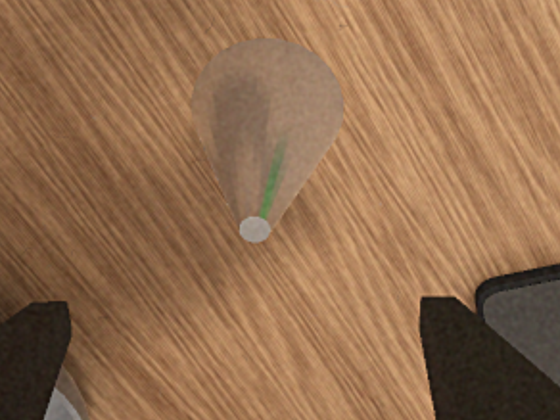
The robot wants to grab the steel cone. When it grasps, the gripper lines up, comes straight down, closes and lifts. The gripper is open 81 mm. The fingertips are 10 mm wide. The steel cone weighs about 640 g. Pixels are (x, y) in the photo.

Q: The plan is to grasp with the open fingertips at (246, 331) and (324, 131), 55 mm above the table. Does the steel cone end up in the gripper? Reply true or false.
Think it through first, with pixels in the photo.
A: Way in: clear.
The fingers overlap it by 10 mm from their tips.
They only catch its edge, so the first finger pushes it aside.
Answer: false
